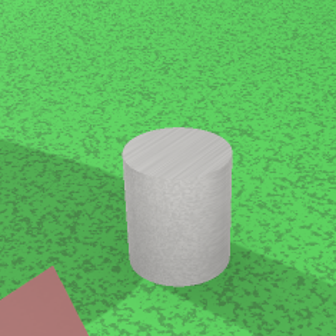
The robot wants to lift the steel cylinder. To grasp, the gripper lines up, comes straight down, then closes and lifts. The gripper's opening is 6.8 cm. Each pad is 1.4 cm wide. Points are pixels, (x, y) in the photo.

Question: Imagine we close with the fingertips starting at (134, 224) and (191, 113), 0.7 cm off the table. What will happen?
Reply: A finger hits the steel cylinder on the way in.
